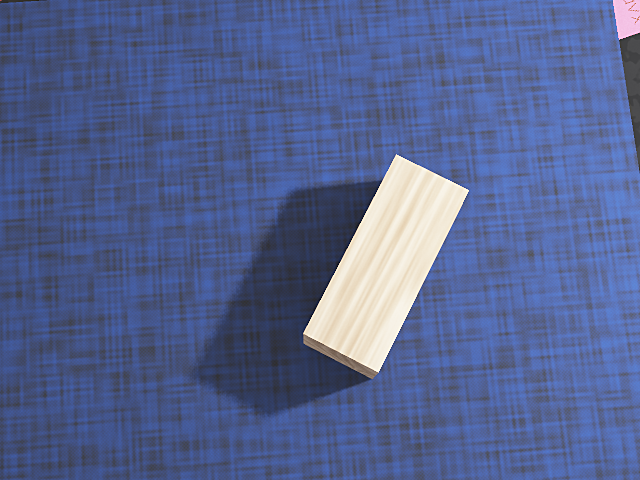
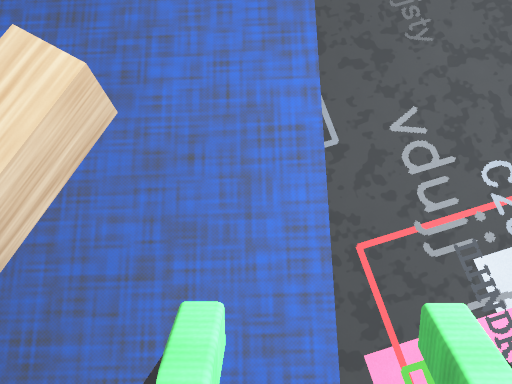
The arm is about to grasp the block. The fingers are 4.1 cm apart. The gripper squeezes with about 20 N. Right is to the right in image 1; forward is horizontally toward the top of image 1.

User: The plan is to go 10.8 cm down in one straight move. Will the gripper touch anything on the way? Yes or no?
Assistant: No
